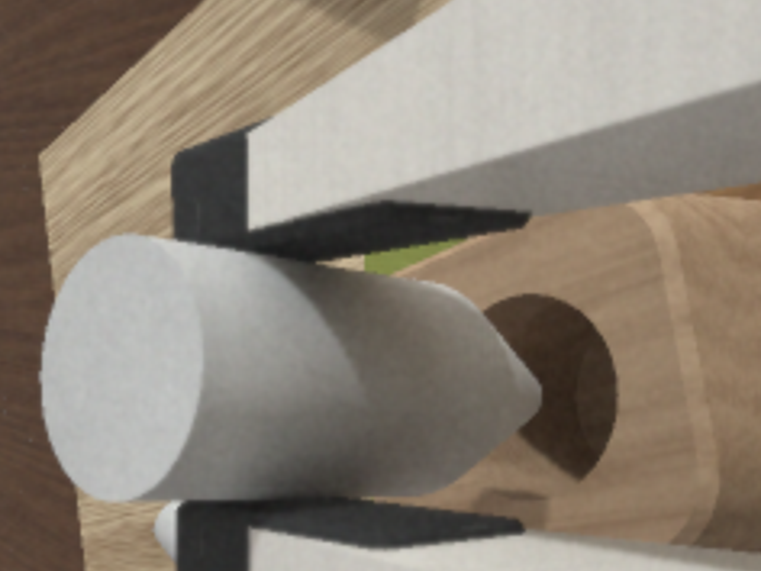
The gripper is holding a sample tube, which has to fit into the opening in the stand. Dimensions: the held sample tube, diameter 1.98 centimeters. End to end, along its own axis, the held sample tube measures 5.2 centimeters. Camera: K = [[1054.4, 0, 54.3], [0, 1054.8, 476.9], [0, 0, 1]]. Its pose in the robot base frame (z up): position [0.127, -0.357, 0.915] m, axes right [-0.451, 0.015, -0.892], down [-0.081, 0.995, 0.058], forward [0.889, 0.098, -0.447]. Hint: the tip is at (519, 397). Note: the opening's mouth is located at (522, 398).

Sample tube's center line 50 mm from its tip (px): (131, 370)
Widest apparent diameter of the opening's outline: 207 px
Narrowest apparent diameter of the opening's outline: 174 px
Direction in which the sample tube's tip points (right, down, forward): [0.83, 0.00, 0.56]
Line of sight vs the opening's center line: 39.4°
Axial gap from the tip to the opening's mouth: 5.2 mm
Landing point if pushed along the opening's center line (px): (554, 396)
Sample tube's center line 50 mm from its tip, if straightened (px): (88, 412)
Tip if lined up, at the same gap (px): (488, 399)
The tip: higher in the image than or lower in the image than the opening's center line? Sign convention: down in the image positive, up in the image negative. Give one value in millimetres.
-0.1
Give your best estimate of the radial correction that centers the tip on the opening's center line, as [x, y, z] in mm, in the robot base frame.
[3.9, 0.3, 0.0]
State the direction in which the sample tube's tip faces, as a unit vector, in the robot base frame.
[0.12, 0.07, -0.99]
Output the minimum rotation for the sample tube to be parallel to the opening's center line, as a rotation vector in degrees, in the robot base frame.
[-4, 7, 0]
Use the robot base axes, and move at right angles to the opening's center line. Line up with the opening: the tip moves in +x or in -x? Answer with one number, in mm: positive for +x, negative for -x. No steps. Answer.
+3.9
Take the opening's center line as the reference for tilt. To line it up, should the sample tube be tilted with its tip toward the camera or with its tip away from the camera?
Tilt it 7.1° with its tip toward the camera.
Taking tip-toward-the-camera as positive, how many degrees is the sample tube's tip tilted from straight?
-7.1 degrees
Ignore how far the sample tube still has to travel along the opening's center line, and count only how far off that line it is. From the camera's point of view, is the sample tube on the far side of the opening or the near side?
The near side
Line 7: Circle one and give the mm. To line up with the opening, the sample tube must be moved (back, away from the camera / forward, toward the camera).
Back, away from the camera, 3.9 mm
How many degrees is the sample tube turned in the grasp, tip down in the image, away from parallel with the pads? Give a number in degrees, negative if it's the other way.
+3.7
